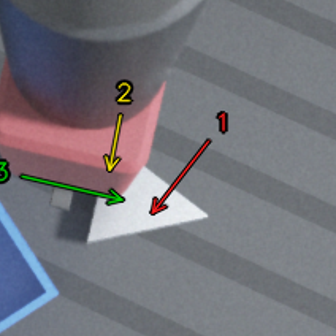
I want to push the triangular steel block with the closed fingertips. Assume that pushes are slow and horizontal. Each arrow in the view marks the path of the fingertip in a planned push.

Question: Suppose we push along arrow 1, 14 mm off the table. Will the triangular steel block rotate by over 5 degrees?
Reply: Yes.
